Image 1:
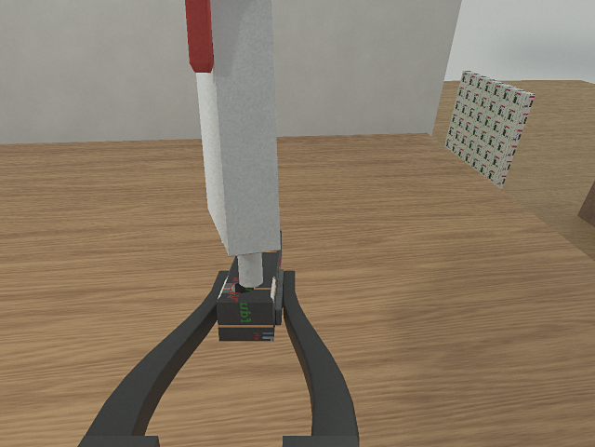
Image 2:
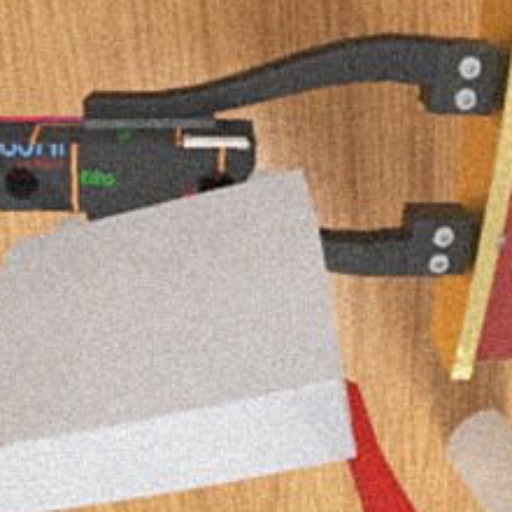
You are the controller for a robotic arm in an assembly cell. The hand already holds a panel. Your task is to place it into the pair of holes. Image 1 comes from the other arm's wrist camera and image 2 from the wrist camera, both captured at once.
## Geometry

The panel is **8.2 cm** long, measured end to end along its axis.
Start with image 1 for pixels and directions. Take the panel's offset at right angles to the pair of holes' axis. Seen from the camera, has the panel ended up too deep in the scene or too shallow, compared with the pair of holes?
Too shallow
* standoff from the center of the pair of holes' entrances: 6 mm
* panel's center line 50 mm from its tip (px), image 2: (148, 336)
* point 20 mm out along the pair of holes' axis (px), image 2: (111, 224)
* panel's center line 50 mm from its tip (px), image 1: (230, 123)

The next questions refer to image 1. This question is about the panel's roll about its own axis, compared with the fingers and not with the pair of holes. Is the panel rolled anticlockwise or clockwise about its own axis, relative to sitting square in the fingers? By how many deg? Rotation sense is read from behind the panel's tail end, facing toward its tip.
anticlockwise, 18°

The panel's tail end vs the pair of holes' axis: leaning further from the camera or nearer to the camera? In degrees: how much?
further, 3°

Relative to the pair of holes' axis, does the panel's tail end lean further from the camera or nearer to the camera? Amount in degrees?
further, 3°
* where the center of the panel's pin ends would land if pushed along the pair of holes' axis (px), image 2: (167, 196)
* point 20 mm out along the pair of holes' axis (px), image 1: (249, 214)
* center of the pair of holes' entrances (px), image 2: (117, 185)
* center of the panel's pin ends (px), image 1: (239, 260)
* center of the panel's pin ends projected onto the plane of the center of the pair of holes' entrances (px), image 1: (240, 273)
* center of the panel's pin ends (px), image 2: (166, 207)

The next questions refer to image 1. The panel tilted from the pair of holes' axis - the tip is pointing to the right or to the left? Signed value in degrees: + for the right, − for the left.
1

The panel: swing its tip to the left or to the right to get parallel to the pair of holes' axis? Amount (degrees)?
left, 1°
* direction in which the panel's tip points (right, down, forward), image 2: [0.09, -0.48, 0.87]

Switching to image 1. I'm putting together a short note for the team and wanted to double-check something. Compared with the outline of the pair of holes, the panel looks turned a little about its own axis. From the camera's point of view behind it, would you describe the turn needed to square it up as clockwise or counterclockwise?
Clockwise
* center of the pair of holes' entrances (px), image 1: (251, 261)
